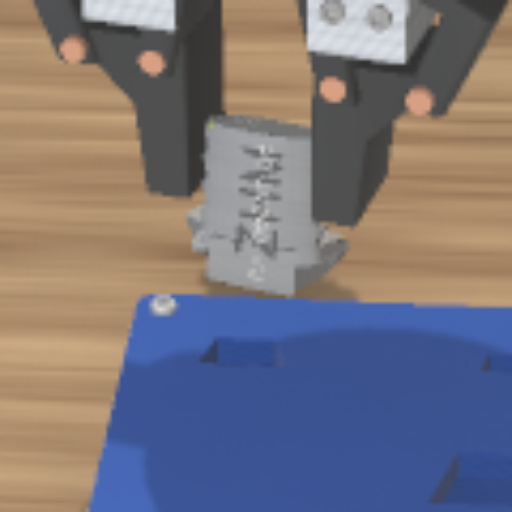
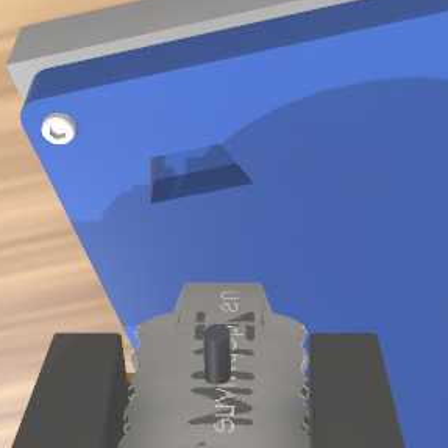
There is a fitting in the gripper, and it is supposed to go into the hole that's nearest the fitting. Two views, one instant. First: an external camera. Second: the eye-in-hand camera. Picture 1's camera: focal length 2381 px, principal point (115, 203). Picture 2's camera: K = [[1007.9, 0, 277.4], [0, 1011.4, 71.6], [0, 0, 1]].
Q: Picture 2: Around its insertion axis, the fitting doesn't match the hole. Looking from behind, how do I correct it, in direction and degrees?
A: Counter-clockwise by 15°
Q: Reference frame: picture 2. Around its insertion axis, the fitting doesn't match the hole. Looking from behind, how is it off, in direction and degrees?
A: Clockwise by 15°
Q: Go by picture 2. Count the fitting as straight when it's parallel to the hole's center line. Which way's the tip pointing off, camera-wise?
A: Away from the camera.
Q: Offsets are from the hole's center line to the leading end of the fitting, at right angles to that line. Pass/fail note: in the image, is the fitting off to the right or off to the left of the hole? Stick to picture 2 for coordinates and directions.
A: Off to the right
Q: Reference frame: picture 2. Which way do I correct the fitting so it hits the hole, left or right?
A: left
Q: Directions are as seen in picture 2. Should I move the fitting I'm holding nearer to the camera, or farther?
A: I should move it nearer.
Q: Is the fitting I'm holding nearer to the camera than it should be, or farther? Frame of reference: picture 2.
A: It's farther than it should be.
